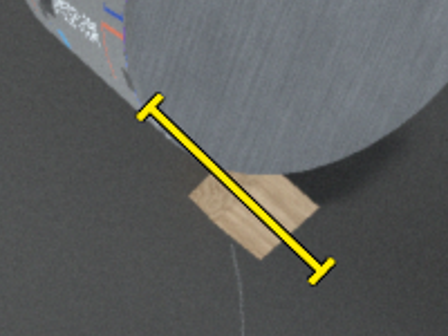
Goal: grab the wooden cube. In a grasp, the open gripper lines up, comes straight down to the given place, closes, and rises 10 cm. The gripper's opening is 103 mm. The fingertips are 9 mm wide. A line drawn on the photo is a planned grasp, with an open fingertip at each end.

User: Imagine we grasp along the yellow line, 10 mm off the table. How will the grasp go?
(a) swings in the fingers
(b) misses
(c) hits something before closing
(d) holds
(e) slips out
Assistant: d
